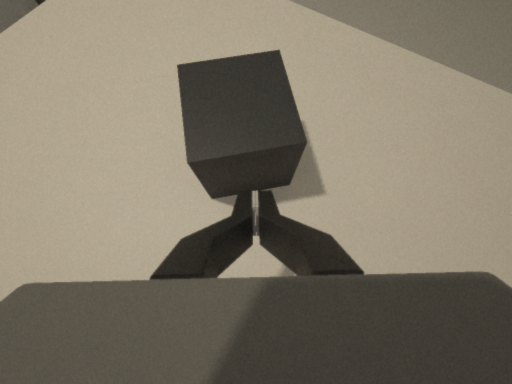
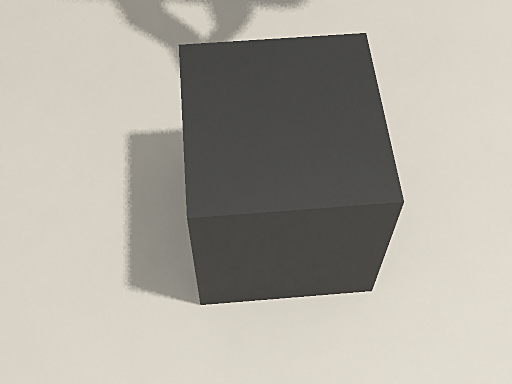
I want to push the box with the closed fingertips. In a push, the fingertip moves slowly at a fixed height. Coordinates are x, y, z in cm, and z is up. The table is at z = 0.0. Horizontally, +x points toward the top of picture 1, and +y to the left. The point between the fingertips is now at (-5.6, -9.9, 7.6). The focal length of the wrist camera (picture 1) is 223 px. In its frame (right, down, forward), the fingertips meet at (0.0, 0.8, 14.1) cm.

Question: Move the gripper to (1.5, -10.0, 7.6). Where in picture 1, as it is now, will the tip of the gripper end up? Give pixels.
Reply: (257, 111)

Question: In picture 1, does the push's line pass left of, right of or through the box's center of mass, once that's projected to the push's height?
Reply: Right of it

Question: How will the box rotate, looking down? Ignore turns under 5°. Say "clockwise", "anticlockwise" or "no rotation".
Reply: anticlockwise

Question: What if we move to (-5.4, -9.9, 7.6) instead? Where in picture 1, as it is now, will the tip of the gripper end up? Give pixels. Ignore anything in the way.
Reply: (255, 201)

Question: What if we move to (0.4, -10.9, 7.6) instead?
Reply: (269, 124)

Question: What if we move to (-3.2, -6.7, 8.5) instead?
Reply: (204, 164)

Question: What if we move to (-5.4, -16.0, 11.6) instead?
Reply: (386, 178)

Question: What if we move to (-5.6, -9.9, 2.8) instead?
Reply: (255, 219)

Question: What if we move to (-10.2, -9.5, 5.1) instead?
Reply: (249, 280)

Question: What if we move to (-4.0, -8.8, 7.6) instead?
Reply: (238, 181)
